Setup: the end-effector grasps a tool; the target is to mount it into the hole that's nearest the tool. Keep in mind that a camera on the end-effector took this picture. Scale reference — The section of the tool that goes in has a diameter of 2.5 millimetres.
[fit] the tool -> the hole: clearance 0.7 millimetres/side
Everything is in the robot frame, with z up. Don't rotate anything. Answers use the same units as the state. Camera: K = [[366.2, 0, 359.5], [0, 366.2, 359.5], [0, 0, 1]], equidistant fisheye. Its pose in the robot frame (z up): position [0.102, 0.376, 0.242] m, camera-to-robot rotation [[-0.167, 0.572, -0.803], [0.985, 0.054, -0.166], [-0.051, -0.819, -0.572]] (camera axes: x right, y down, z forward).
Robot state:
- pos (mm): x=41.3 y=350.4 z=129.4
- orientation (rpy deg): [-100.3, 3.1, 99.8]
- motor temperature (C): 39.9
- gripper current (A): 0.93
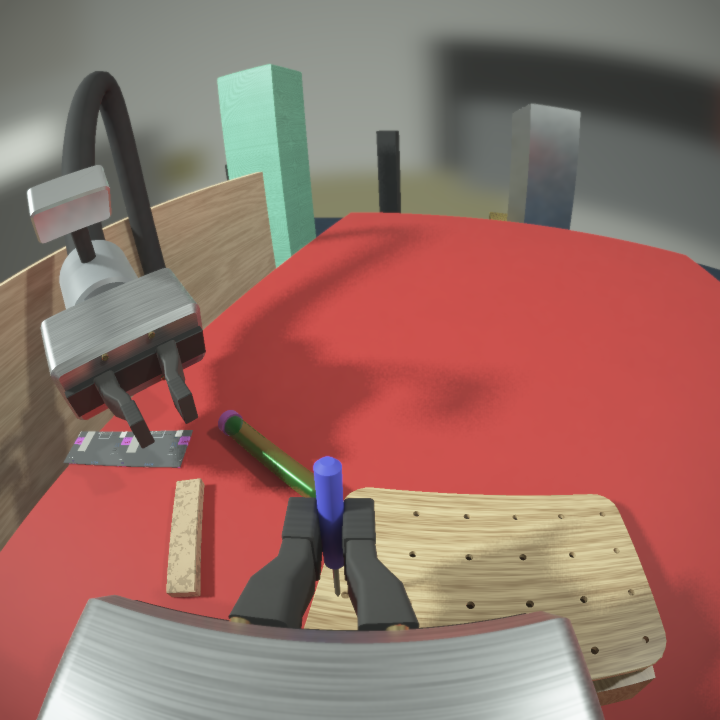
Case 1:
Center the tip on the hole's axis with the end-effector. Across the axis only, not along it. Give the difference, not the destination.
x=-2.9 y=2.5 z=-0.6
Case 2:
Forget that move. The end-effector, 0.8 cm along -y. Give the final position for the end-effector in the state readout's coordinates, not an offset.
x=41.3 y=342.4 z=129.4
